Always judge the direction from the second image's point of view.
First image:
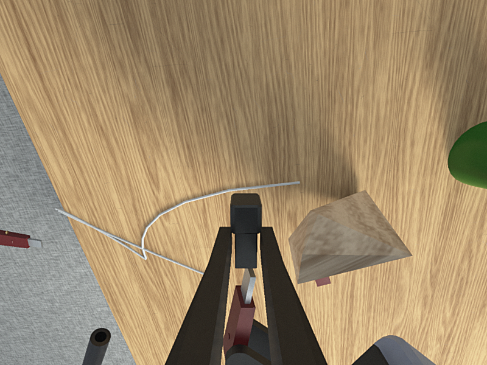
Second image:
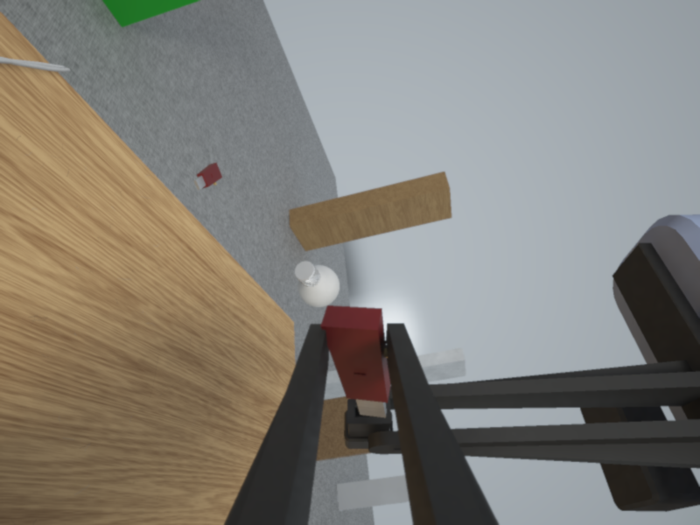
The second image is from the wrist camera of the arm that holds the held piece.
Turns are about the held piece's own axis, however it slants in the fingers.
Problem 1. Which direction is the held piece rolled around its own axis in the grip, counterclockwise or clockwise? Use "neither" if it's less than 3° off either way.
Clockwise
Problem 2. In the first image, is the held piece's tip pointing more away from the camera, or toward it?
Toward
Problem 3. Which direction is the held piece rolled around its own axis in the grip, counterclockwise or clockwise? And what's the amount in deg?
Clockwise, 12°
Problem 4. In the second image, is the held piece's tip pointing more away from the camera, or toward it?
Away
